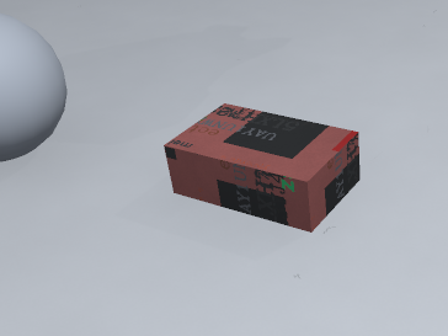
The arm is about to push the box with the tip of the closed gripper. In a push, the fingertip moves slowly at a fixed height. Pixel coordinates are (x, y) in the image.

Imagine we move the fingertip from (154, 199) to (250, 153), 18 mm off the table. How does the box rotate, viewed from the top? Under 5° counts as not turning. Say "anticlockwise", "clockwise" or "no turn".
no turn

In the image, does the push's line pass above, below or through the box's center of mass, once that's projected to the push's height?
Through it

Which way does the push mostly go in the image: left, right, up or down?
right
